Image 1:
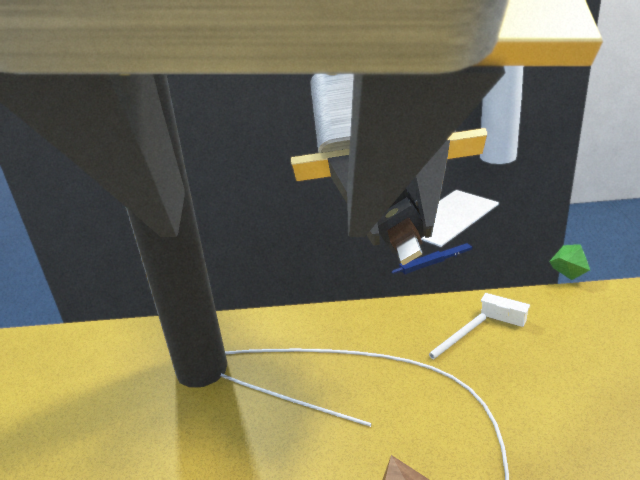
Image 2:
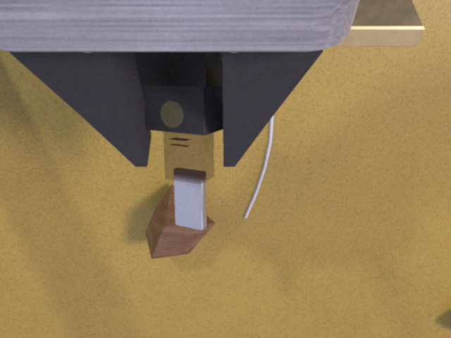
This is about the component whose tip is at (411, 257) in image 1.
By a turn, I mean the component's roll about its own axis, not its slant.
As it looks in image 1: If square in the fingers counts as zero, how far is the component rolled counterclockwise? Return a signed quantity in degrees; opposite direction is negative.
26.2
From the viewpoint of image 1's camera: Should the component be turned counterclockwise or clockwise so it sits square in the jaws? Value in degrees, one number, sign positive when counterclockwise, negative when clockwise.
-26.2
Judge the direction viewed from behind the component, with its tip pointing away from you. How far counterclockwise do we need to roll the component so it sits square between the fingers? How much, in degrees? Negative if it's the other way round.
26.2
